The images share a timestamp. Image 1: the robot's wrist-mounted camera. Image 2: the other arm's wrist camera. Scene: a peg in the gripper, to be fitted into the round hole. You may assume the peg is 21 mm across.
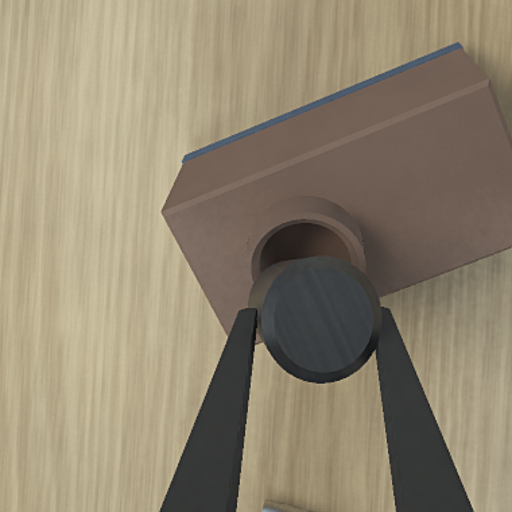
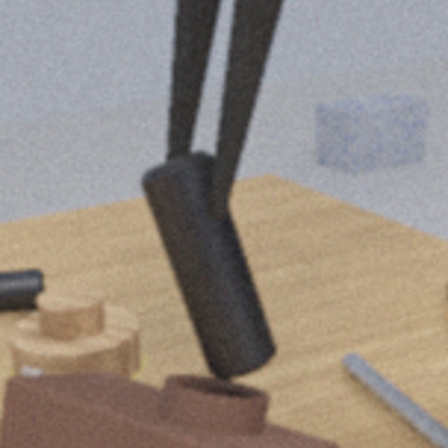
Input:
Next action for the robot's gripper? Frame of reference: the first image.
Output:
Swing the peg's tail end 6° left and 30° to the far side, pivoting on its leading end. Shift the peg 3.6 mm right and 5.8 mm to the near side. Then slide it straight in.
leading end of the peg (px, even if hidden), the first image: (289, 303)
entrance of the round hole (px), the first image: (305, 268)
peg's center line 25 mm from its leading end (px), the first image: (300, 308)
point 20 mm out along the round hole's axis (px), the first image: (304, 312)
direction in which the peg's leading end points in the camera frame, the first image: [-0.13, 0.22, 0.97]
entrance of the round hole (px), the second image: (217, 386)
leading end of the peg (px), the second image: (244, 366)
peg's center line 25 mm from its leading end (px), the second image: (216, 286)
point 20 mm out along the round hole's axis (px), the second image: (229, 318)
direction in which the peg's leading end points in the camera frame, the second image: [0.34, 0.87, 0.34]
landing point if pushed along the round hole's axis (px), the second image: (240, 391)
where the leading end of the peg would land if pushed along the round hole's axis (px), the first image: (290, 288)
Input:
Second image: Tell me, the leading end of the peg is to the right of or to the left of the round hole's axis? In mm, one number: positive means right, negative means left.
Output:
6.8
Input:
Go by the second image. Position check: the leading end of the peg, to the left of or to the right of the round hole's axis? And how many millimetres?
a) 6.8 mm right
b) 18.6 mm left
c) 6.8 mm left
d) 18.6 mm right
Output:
a
